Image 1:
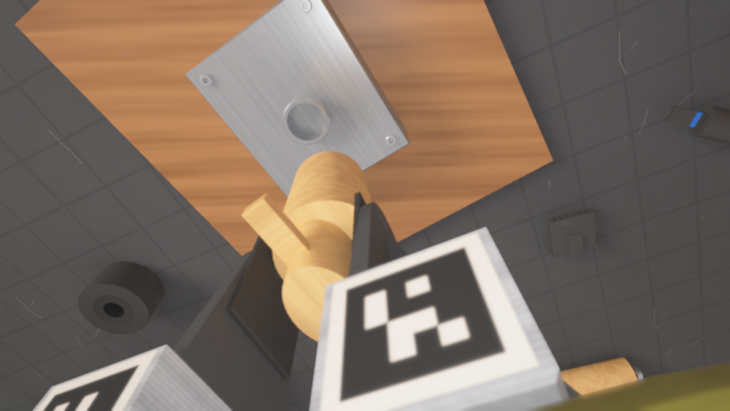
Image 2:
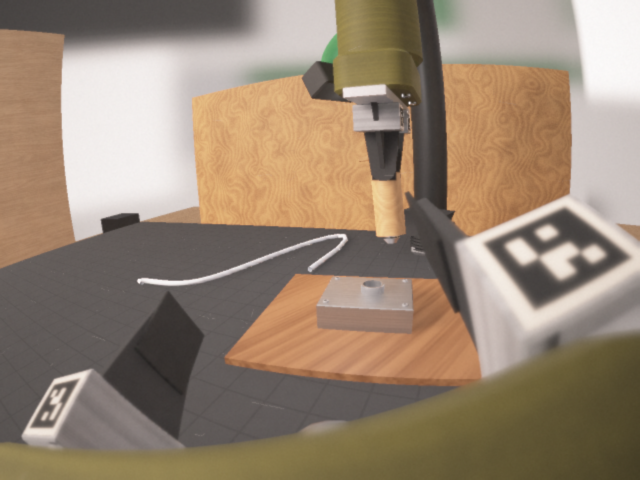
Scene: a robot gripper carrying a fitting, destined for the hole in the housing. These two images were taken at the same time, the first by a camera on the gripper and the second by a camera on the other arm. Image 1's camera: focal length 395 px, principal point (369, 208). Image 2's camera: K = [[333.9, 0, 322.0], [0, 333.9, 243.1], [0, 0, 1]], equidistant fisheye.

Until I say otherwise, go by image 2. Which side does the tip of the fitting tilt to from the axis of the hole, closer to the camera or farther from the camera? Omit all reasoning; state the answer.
Closer
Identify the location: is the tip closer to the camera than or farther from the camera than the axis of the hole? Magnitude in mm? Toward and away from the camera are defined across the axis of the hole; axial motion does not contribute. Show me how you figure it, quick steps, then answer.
Image 2: tip at (391, 242), hole at (372, 283)
Image 1: tip at (330, 180), hole at (306, 122)
Let g be the gap along the axis, d the offset away from image 2's camera, and s the offset to the right in image 2
s ≈ 13.3 mm
In image 2 it looks 28.7 mm out along the axis: 0.92 g + 0.38 d - 0.01 s = 28.7
In image 1 it looks 13.0 mm out along the axis: 0.32 g - 0.83 d + 0.45 s = 13.0
Solving: g = 30.0 mm, d = 3.1 mm
Answer: Farther, 3.1 mm
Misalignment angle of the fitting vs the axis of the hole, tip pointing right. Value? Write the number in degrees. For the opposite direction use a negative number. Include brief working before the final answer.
Tip at (391, 242)
30 mm back along its center line: (388, 200)
If it were straight, that would be at (392, 200)
The difference has a component of 3.8 px left
At about 1.44 px/mm, that's 3.8 / 1.44 = 2.6 mm
Its back end leans asin(2.6 / 30) = 5° that way, so its tip points right
Answer: 5
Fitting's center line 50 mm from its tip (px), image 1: (328, 256)
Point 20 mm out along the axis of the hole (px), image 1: (298, 141)
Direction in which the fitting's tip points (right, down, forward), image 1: [-0.08, -0.34, 0.94]
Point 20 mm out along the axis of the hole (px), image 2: (372, 257)
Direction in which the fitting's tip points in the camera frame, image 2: [0.10, 0.99, 0.11]
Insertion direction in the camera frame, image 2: [0.04, 0.96, 0.27]
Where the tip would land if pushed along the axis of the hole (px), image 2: (390, 282)
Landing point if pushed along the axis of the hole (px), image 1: (336, 146)
